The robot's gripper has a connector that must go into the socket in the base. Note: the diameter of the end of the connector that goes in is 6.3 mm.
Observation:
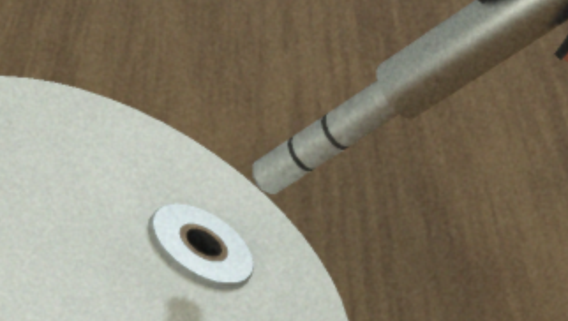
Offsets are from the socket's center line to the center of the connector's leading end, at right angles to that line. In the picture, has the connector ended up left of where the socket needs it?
No
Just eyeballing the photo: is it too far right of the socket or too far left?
It's too far right.
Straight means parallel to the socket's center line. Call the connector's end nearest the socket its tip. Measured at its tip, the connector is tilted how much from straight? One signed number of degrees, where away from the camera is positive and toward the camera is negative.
+5.6°
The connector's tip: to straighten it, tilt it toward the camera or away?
Toward, by 5.6°.
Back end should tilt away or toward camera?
away
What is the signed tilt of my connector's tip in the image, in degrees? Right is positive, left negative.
-19.6°
